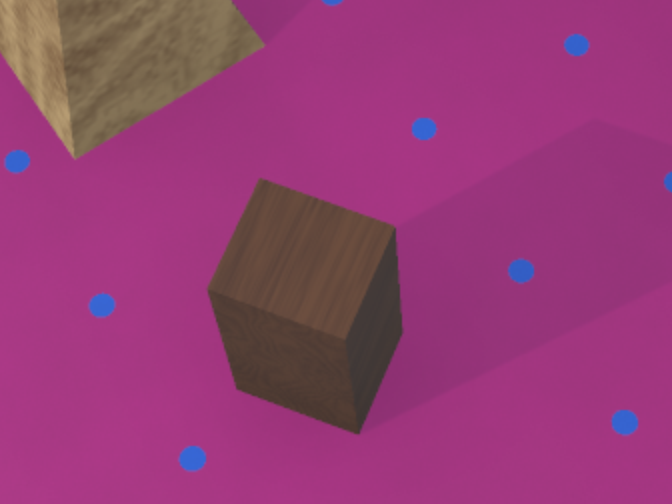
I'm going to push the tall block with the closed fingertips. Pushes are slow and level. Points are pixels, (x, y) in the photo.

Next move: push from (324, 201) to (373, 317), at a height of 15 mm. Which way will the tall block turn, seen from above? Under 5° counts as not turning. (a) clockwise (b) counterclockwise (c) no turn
a

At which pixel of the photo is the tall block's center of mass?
(311, 312)

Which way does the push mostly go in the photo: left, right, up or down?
down
